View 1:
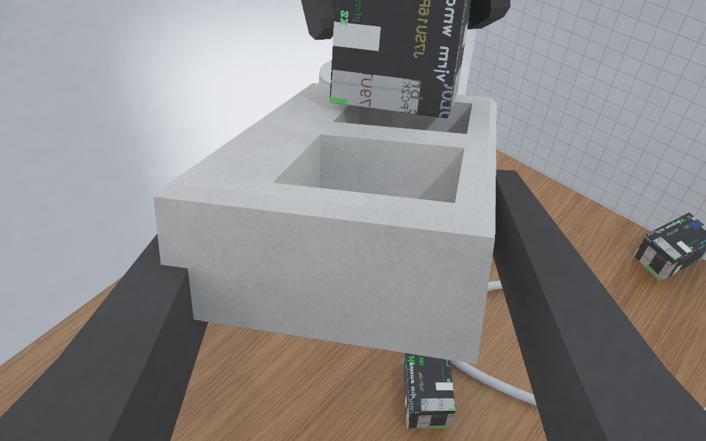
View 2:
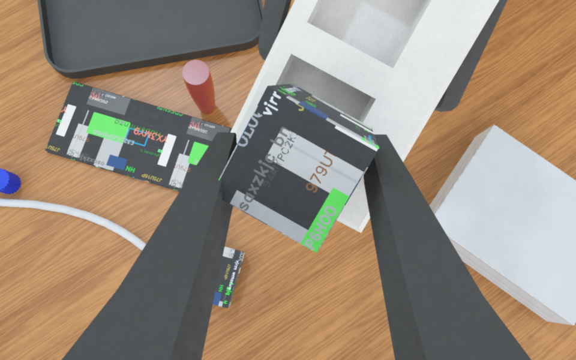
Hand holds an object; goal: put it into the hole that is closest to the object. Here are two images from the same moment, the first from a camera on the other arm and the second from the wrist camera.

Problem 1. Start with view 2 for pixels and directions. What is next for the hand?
Swing the object's tail end 2 degrees right, pivoting on its leading end. Shift the object 8.0 mm toward the top of the picture. Then push it straight in.
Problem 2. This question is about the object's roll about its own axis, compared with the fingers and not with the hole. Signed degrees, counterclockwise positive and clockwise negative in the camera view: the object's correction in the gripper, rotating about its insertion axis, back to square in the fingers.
28°
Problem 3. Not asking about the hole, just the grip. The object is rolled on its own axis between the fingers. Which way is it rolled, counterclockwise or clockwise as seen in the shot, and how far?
Clockwise, 28°
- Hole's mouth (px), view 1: [407, 111]
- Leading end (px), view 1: [397, 97]
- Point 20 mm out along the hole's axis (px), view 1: [413, 25]
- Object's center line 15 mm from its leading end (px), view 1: [404, 36]
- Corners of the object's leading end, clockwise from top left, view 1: [329, 102], [356, 80], [457, 92], [447, 118]
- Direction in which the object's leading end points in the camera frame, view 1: [-0.08, 0.90, 0.42]
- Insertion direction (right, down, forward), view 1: [-0.03, 0.91, 0.41]
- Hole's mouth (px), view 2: [311, 119]
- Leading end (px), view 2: [310, 144]
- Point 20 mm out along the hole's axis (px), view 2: [307, 126]
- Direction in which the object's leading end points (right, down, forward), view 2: [0.12, -0.20, 0.97]
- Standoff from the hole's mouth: 1.7 mm
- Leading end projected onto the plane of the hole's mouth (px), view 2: [310, 144]
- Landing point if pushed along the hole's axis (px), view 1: [397, 104]
